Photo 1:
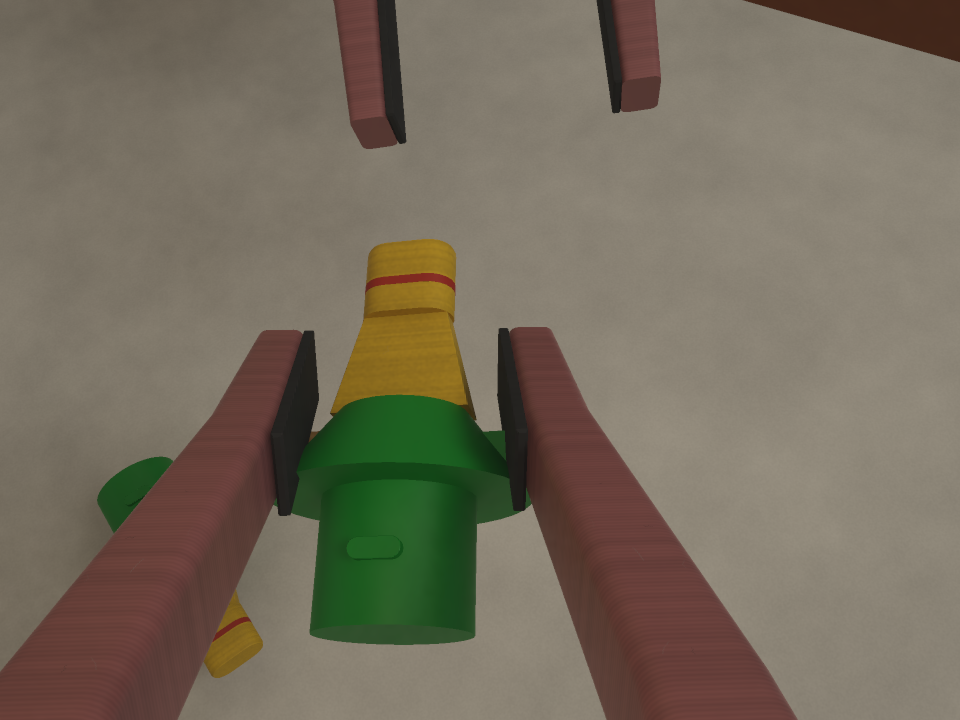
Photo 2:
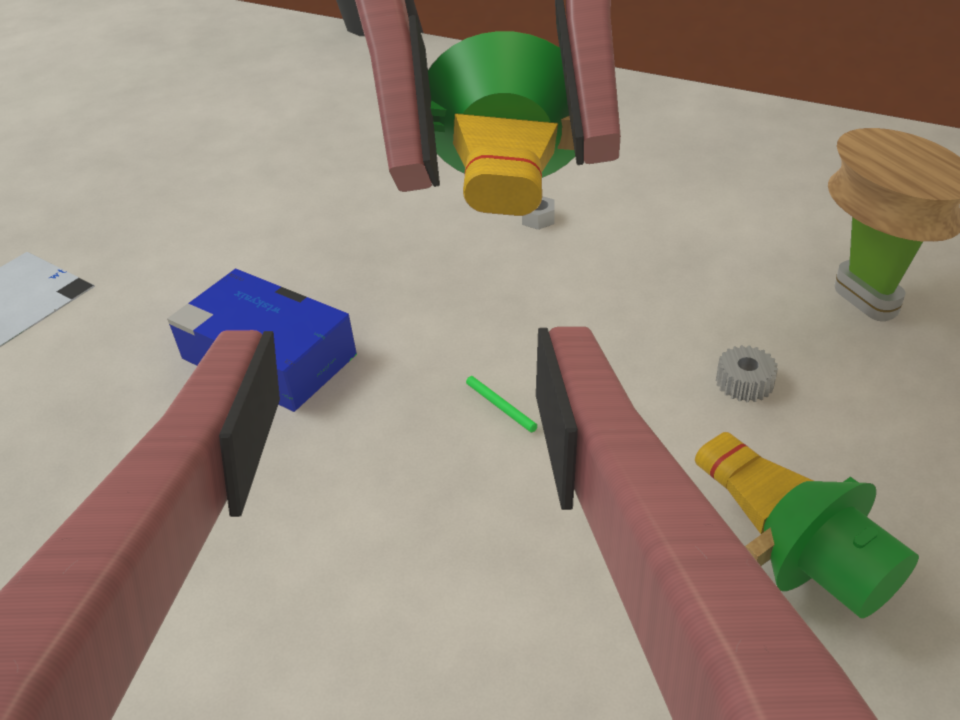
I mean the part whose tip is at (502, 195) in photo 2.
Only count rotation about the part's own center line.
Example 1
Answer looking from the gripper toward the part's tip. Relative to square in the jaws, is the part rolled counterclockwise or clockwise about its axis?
Counterclockwise
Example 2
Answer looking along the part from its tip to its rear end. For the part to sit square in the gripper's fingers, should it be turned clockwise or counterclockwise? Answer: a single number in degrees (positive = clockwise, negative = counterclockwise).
-14
